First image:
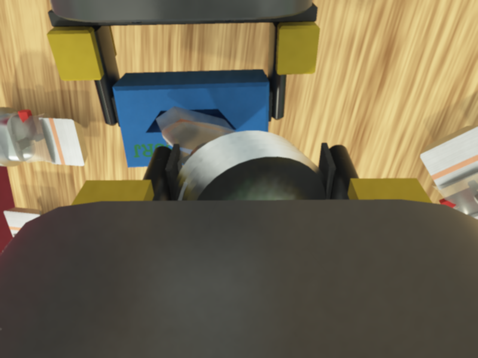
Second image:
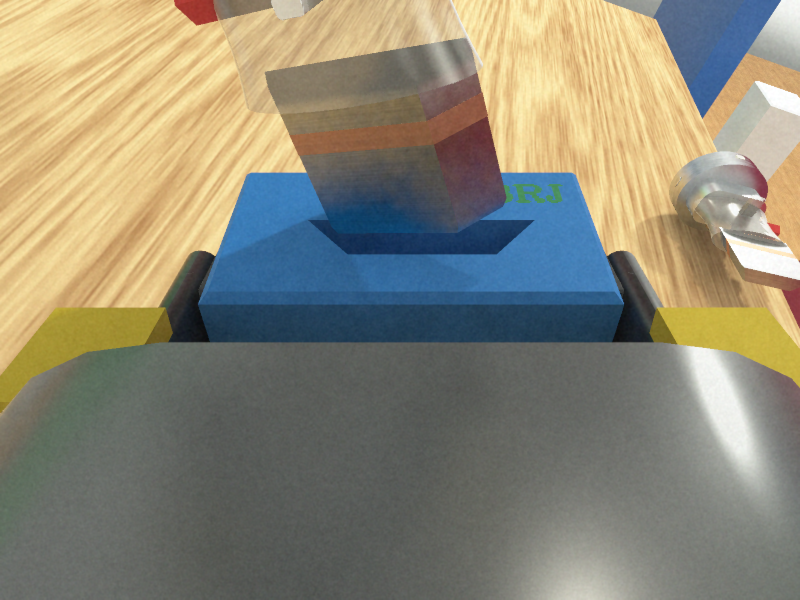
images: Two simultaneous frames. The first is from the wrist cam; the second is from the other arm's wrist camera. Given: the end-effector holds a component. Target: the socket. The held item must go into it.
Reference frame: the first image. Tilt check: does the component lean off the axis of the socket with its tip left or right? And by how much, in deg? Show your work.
Tip at [196, 119]
50 mm back along its center line: [234, 174]
If it were straight, that would be at [189, 172]
The difference has a component of 44.9 px right
At about 3.04 px/mm, that's 44.9 / 3.04 = 14.8 mm
Its rear end leans asin(14.8 / 50) = 17° that way, so its tip points left
=> left, 17°
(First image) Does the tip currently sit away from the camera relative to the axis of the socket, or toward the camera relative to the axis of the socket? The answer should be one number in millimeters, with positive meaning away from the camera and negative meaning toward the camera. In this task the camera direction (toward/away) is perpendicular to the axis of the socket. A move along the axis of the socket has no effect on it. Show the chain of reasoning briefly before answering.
The first image: tip at [196, 119], socket at [190, 120]
The second image: tip at [402, 220], socket at [421, 236]
Let g be the gap along the axis, d the offset away from the first image's camera, and s the offset to the right in the first image
s ≈ 2.8 mm
In the first image it looks -1.0 mm out along the axis: 0.35 g + 0.94 d - 0.02 s = -1.0
In the second image it looks 2.6 mm out along the axis: 0.8 g + 0.59 d + 0.12 s = 2.6
Solving: g = 4.9 mm, d = -2.8 mm
=> -2.8
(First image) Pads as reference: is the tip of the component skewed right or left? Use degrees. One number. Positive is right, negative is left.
-21
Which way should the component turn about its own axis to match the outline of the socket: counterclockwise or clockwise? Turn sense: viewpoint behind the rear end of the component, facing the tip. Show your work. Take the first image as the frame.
Across its tip, its midline runs from [194, 126] to [199, 112]
Matched to the socket, that would run from [197, 126] to [196, 112]
So it's rolled about 23° clockwise
=> counterclockwise
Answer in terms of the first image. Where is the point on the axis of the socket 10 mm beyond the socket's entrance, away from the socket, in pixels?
[188, 128]
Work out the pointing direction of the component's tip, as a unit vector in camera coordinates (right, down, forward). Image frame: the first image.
[-0.36, -0.50, 0.79]
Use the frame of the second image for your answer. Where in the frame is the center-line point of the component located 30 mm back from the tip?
[338, 47]
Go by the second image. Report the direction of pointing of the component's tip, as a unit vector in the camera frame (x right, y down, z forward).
[0.29, 0.74, 0.61]
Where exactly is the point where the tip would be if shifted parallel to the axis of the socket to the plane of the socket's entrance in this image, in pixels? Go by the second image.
[402, 243]
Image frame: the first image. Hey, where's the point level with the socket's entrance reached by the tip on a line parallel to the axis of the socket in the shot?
[197, 116]
